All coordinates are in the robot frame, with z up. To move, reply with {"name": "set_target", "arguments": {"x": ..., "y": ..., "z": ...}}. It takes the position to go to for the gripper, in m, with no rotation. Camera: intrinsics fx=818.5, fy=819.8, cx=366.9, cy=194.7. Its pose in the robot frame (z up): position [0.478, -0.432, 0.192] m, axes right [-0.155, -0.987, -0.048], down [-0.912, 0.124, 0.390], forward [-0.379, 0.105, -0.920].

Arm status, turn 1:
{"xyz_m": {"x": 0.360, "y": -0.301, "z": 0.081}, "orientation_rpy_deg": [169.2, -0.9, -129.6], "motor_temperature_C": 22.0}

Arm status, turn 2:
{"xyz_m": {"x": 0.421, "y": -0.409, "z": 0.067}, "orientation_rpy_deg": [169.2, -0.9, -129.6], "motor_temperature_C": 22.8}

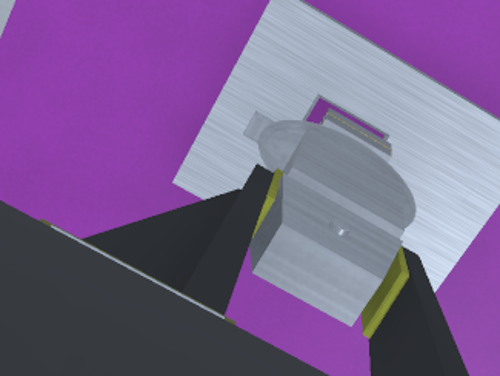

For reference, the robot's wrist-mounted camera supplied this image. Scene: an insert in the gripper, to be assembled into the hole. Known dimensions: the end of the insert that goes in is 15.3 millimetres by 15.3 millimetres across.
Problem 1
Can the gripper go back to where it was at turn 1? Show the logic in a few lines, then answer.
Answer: Now at {"x": 0.421, "y": -0.409, "z": 0.067}
Move by {"x": -0.061, "y": 0.108, "z": 0.014}
x: 0.421 - 0.061 = 0.360
y: -0.409 + 0.108 = -0.301
z: 0.067 + 0.014 = 0.081
Answer: {"name": "set_target", "arguments": {"x": 0.360, "y": -0.301, "z": 0.081}}
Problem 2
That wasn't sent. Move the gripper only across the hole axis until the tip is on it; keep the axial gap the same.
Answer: {"name": "set_target", "arguments": {"x": 0.422, "y": -0.407, "z": 0.067}}
